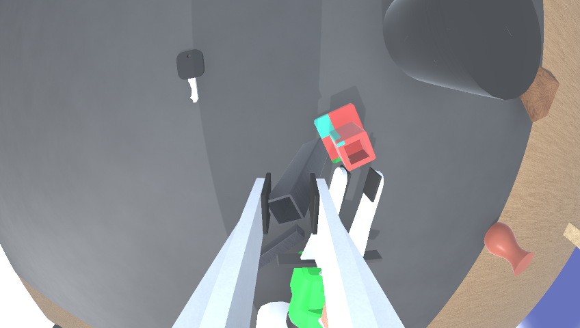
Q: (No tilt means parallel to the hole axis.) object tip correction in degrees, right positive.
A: -16
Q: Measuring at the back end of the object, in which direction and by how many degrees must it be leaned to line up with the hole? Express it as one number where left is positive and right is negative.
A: -16°
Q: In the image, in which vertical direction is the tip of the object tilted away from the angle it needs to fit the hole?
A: Up
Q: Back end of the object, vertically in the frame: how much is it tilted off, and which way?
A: 5°, down
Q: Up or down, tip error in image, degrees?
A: Up 5°
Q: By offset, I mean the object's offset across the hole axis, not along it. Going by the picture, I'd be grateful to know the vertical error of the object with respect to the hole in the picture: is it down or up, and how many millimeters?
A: Up, 2.9 mm
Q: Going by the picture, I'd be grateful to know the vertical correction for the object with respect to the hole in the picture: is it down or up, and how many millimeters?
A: Down, 2.9 mm
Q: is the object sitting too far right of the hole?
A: no
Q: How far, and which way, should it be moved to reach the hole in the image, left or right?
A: 34.0 mm right
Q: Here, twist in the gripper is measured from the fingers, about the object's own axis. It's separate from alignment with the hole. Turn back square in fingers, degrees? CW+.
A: +28°
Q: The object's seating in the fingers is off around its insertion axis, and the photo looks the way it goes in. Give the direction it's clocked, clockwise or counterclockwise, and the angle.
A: counterclockwise, 28°
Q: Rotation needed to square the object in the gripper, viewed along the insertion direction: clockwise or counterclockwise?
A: Clockwise
